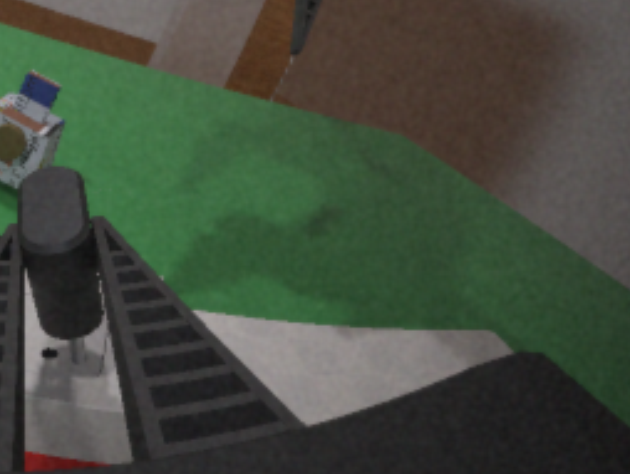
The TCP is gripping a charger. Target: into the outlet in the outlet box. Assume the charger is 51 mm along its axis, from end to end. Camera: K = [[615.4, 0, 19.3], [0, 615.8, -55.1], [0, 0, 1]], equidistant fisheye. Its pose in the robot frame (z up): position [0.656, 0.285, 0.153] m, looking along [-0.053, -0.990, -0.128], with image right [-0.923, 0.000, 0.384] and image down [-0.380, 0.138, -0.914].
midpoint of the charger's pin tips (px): (77, 333)
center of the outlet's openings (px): (55, 334)
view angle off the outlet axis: 51°
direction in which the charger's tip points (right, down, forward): [0.17, 0.95, 0.27]
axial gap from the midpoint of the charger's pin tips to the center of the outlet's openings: 6.9 mm
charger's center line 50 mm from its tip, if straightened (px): (99, 180)
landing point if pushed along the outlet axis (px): (74, 350)
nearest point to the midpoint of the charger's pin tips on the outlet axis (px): (57, 316)

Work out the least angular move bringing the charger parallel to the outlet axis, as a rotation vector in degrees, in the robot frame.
[11, -14, -5]

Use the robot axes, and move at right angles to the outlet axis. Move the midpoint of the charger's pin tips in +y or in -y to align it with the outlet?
-y

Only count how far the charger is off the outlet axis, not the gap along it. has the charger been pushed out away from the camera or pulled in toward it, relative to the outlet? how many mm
pulled in toward the camera, 6.9 mm

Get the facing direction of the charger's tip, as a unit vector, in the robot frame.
[-0.53, -0.14, -0.83]

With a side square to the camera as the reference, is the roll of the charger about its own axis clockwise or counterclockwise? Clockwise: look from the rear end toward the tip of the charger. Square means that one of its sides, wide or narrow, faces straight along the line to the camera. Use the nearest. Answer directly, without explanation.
clockwise

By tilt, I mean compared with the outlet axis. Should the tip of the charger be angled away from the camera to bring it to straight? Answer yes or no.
no

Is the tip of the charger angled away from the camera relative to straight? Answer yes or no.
yes

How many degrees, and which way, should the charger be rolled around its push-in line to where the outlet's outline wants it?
12° clockwise.

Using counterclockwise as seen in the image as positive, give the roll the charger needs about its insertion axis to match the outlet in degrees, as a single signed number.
-12

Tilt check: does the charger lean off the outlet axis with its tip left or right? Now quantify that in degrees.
right, 12°
